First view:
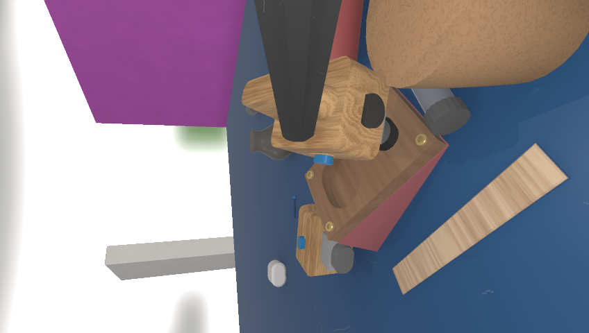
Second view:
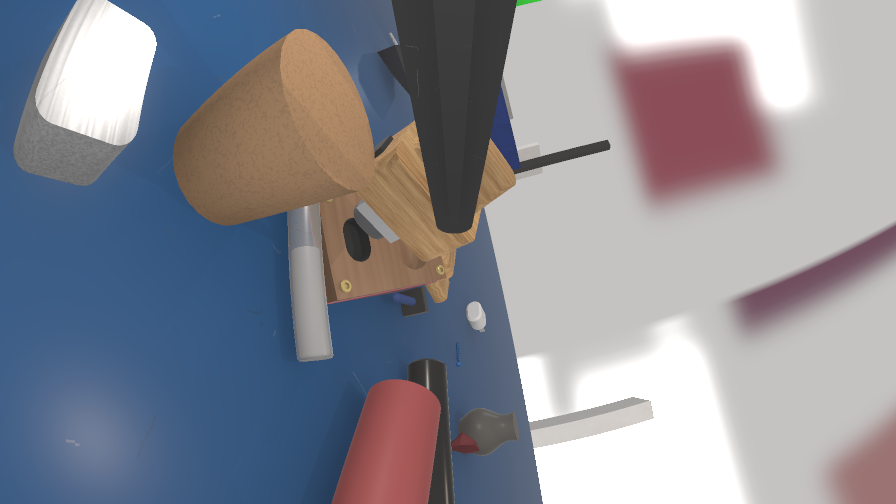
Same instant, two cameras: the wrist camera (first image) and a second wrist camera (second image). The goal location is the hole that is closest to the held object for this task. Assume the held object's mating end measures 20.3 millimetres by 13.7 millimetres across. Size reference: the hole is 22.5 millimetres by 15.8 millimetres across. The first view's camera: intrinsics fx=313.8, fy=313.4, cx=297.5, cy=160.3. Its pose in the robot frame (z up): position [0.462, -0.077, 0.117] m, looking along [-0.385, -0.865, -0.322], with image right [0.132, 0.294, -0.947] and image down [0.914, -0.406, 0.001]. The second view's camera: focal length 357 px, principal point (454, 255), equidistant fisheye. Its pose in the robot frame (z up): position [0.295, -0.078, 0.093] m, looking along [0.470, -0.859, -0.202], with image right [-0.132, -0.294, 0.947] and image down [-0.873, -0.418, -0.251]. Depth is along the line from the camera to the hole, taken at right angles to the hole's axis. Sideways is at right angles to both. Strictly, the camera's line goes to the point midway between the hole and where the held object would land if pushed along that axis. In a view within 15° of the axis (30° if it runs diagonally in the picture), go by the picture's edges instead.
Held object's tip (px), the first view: (374, 132)
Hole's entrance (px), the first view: (383, 133)
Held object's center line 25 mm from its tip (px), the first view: (341, 119)
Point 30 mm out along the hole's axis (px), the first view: (345, 113)
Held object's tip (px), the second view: (368, 221)
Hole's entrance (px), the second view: (357, 239)
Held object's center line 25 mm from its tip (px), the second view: (406, 199)
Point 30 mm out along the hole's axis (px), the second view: (399, 220)
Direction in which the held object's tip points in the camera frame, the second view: [-0.79, 0.33, 0.52]
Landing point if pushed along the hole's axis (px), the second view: (354, 228)
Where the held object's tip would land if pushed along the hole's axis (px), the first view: (388, 139)
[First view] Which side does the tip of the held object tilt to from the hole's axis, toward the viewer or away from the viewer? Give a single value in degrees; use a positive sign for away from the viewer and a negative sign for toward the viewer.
4
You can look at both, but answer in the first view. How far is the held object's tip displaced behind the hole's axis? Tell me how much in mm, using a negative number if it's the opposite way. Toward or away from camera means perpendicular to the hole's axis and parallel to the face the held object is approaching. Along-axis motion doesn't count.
-5.3
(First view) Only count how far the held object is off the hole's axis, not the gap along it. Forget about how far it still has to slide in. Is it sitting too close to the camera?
Yes
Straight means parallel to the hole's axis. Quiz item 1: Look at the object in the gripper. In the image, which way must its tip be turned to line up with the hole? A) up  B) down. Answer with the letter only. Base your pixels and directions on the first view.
B
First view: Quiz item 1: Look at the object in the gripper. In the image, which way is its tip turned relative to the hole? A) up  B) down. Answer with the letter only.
A
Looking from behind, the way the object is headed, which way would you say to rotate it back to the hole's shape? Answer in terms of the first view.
Clockwise.
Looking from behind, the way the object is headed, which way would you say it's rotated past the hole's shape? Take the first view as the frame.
Counterclockwise.
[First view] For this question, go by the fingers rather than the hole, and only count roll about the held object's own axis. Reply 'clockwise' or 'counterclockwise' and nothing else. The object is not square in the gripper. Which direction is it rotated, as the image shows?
clockwise
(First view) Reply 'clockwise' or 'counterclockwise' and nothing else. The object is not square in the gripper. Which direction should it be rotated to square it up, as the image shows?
counterclockwise
